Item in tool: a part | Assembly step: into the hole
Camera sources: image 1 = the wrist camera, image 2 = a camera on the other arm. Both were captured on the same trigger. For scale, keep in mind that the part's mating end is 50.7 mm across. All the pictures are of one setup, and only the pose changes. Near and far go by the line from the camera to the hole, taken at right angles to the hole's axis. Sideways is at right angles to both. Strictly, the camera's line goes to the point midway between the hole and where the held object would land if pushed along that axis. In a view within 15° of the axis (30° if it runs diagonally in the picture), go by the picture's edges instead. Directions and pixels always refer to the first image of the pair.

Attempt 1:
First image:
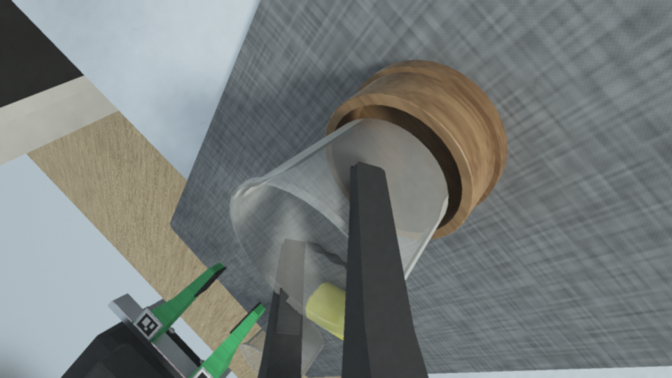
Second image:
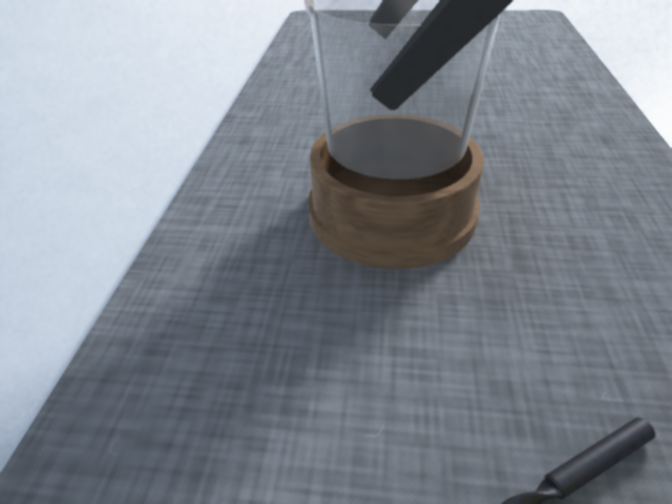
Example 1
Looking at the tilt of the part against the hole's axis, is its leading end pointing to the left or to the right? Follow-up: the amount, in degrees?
0 degrees
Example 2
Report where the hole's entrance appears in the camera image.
(390,173)

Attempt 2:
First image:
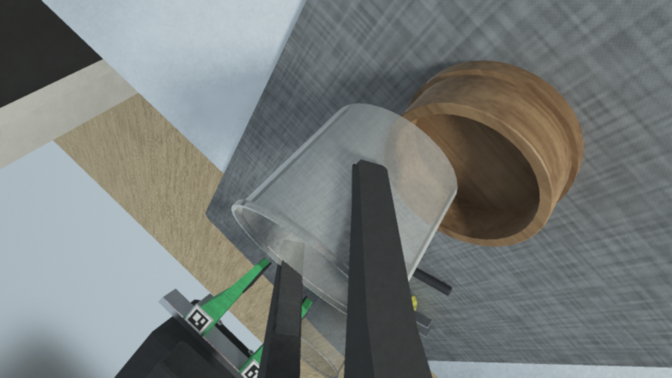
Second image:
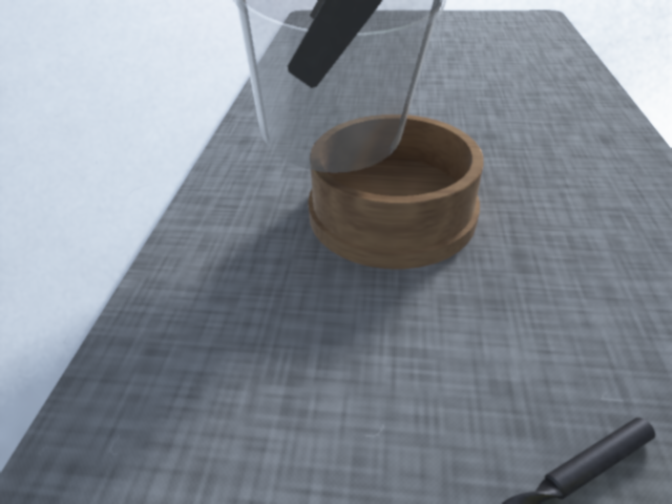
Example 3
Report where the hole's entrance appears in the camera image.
(457,181)
